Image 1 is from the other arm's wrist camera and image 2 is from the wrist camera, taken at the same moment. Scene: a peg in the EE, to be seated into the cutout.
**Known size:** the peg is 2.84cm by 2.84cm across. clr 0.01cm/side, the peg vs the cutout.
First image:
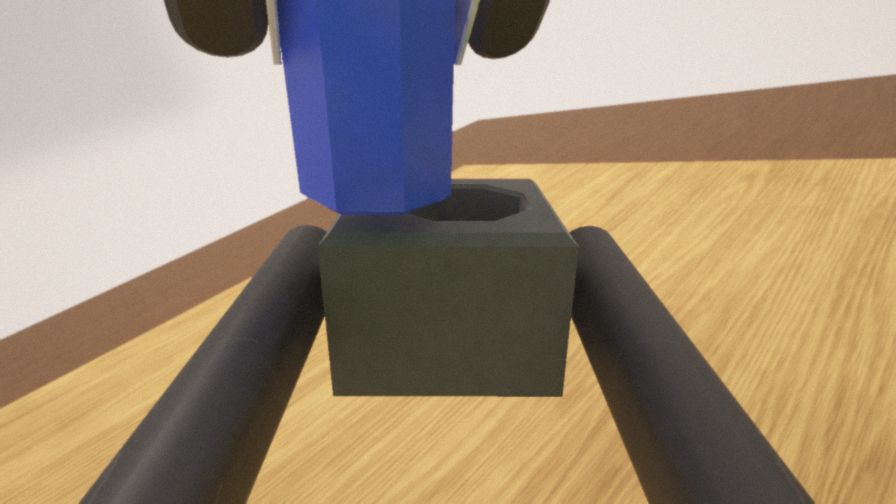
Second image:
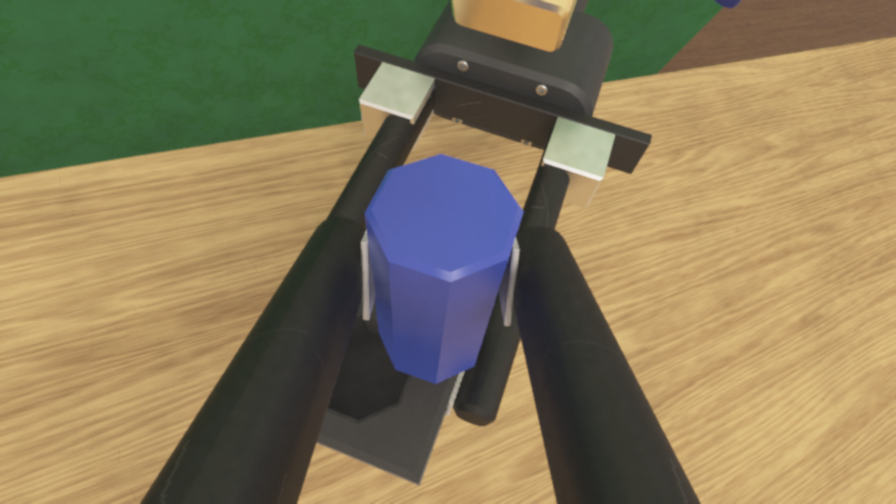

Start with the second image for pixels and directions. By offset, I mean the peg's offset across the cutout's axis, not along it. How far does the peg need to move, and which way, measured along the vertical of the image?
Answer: 7.7 mm toward the bottom
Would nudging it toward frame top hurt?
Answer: Yes
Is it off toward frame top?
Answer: Yes
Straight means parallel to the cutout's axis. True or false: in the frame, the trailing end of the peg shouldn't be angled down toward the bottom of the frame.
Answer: False
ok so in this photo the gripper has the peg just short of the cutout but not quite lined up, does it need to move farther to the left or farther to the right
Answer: farther to the left
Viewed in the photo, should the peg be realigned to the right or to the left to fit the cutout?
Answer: Left
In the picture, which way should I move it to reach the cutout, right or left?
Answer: left
